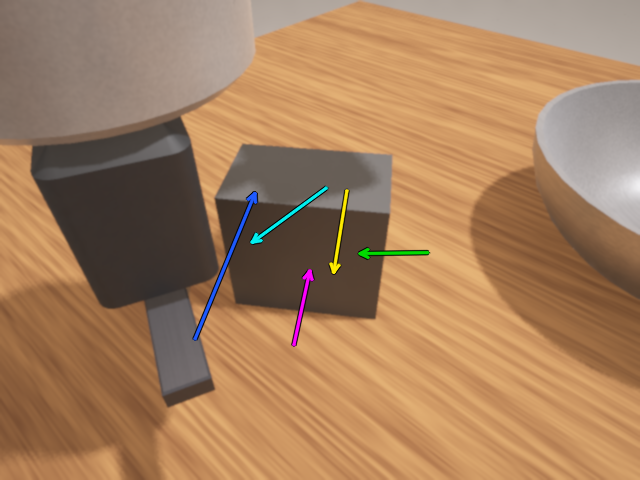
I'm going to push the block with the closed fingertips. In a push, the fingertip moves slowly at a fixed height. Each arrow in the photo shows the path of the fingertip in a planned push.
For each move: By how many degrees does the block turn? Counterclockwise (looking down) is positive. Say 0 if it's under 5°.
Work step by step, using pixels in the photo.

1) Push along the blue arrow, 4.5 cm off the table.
Center of mass: [310, 233]
Path: [195, 338] to [254, 193]
Looking along the push, its line passes 2.3 cm left of the center of mass.
Pushing on the left turns it clockwise.
Answer: -37
